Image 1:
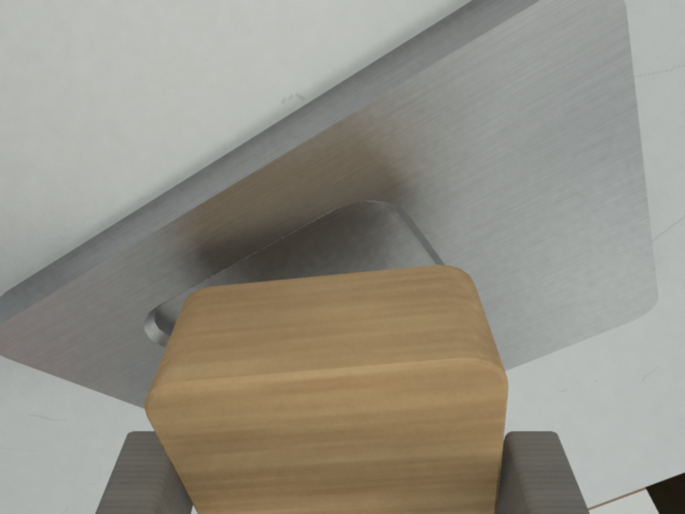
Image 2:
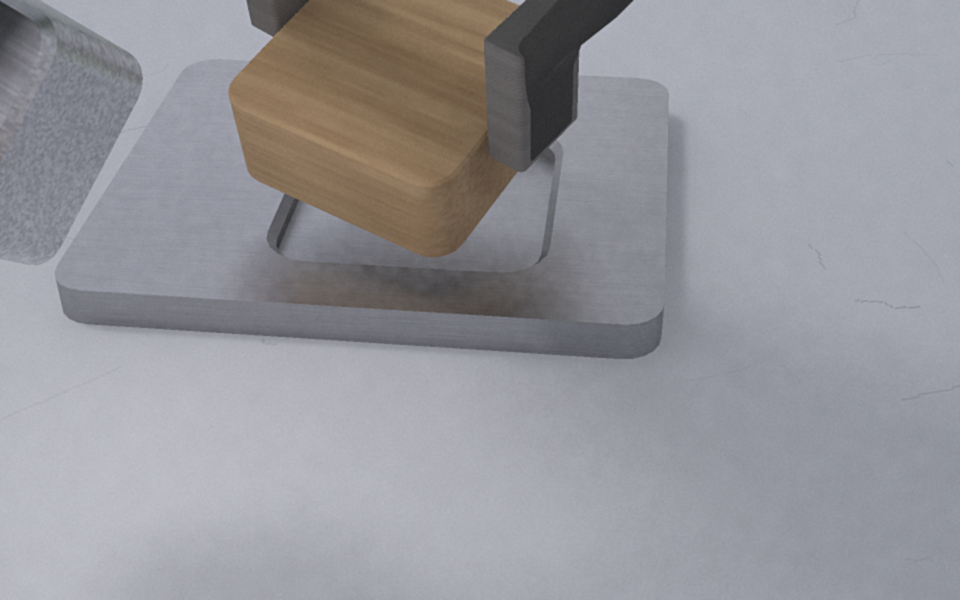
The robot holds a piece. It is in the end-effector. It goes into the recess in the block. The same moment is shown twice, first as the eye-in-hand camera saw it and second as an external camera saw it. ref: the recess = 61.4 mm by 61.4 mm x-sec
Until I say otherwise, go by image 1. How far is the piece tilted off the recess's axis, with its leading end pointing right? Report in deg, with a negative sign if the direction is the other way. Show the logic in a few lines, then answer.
Leading end at [340, 378]
20 mm back along its center line: [340, 460]
If it were straight, that would be at [357, 471]
The difference has a component of 15.2 px left
At about 5.28 px/mm, that's 15.2 / 5.28 = 2.9 mm
Its rear end leans asin(2.9 / 20) = 8° that way, so its leading end points right
=> +8
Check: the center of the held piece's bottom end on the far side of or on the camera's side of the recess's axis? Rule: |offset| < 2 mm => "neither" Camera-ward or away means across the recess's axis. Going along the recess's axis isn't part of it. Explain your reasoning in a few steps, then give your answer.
Image 1: leading end at [340, 378], recess at [325, 325]
Image 2: leading end at [405, 136], recess at [421, 190]
Let g be the gap along the axis, d the offset away from image 1's camera, and s the offset to the right in image 1
s ≈ 1.2 mm
In image 1 it looks 11.7 mm out along the axis: 0.84 g + 0.54 d = 11.7
In image 2 it looks -3.2 mm across the axis (right is positive): 0.58 d - 0.81 s = -3.2
Solving: g = 16.4 mm, d = -3.8 mm
=> camera's side
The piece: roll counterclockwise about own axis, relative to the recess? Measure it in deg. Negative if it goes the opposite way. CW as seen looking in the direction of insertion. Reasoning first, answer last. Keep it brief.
Across its leading end, its midline runs from [215, 388] to [469, 367]
Matched to the recess, that would run from [238, 420] to [457, 329]
So it's rolled about 24° clockwise
=> -24
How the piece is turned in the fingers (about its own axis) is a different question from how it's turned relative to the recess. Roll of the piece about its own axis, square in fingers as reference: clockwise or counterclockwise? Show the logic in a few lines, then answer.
Across its leading end, its midline runs from [215, 388] to [469, 367]
Square in the fingers, that would run from [212, 378] to [467, 378]
So it's rolled about 7° counterclockwise
=> counterclockwise
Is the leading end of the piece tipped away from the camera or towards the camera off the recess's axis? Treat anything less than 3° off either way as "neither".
away
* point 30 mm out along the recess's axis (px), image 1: [347, 447]
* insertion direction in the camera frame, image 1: [-0.17, -0.75, 0.64]
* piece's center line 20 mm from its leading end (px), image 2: [398, 74]
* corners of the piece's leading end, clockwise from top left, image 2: [371, 24], [568, 102], [444, 265], [238, 171]
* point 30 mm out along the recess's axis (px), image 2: [417, 78]
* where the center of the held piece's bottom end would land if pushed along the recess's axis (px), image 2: [408, 196]
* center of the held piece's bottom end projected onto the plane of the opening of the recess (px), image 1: [328, 316]
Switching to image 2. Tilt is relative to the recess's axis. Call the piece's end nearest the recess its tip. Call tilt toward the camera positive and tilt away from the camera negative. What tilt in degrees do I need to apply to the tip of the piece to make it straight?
+18°
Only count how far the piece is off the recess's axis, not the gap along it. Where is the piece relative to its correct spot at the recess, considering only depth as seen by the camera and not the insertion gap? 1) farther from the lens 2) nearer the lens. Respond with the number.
2
